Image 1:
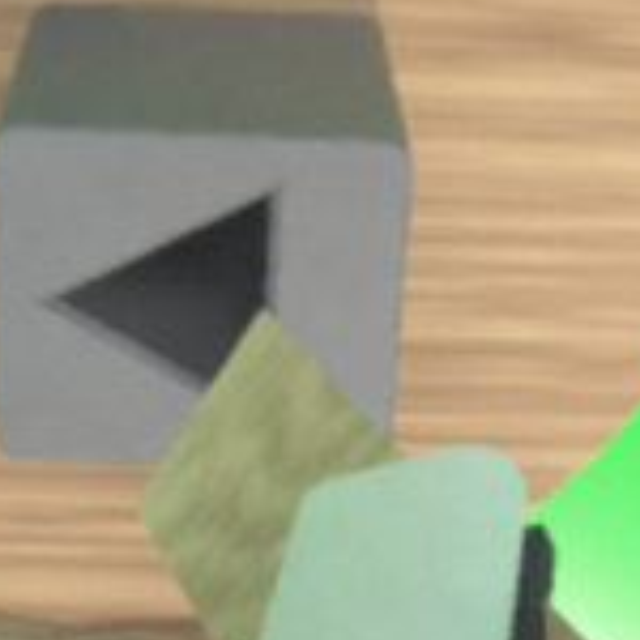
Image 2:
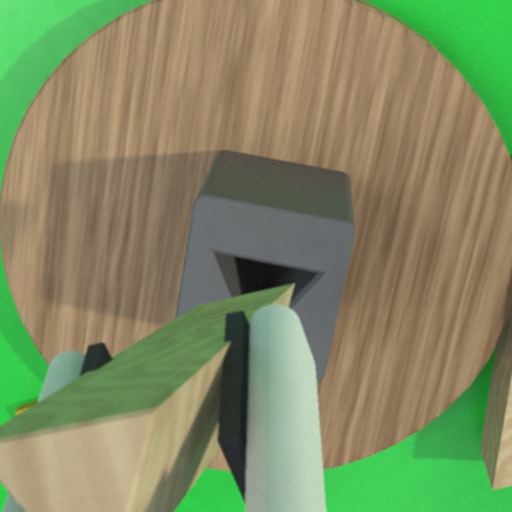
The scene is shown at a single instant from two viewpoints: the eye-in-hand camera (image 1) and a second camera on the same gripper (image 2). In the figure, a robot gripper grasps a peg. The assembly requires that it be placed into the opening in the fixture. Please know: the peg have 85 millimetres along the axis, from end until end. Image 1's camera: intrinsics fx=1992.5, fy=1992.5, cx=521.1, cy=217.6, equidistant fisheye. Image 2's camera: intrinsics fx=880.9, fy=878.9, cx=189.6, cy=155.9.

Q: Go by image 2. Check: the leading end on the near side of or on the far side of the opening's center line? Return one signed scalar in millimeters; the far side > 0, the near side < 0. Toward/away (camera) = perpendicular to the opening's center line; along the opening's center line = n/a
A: -4.7
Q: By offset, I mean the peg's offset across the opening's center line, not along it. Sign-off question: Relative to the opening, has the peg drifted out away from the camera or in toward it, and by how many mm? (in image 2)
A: In toward the camera, 4.7 mm
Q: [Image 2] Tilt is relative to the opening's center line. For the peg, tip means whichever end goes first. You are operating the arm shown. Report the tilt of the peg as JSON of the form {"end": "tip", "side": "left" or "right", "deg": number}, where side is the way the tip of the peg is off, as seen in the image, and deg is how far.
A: {"end": "tip", "side": "right", "deg": 9}
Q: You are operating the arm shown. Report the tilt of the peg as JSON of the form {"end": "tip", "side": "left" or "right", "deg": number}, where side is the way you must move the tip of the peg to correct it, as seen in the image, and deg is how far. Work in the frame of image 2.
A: {"end": "tip", "side": "left", "deg": 9}
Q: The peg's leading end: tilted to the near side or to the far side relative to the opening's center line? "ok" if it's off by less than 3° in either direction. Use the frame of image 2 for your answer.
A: far side
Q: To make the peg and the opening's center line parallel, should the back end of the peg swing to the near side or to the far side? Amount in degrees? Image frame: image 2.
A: far side, 15°
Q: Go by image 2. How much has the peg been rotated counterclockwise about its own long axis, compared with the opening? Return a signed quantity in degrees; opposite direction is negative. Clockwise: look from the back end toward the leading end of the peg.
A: 26
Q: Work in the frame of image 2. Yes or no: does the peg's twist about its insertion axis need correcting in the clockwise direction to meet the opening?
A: Yes
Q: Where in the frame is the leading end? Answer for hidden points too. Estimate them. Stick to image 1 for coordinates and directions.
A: x=250, y=437
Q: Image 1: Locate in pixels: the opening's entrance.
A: x=195, y=307
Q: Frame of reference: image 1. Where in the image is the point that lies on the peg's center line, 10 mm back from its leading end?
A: x=286, y=483
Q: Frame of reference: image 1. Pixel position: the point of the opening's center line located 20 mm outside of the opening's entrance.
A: x=192, y=413
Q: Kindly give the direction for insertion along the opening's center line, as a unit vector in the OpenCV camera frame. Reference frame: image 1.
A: [-0.13, -0.39, 0.91]
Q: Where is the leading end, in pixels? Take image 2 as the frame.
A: x=253, y=323
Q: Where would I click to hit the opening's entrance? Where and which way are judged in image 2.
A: x=259, y=291
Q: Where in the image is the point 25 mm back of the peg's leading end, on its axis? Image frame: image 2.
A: x=223, y=350
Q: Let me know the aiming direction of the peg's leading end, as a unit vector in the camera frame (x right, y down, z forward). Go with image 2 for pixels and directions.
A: [0.25, 0.01, 0.97]
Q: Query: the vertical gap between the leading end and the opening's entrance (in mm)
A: 24.4 mm
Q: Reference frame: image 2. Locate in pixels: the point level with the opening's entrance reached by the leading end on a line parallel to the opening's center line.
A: x=262, y=271
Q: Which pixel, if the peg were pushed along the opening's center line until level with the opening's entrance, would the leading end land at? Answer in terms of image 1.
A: x=247, y=305
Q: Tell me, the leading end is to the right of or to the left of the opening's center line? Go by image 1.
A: right
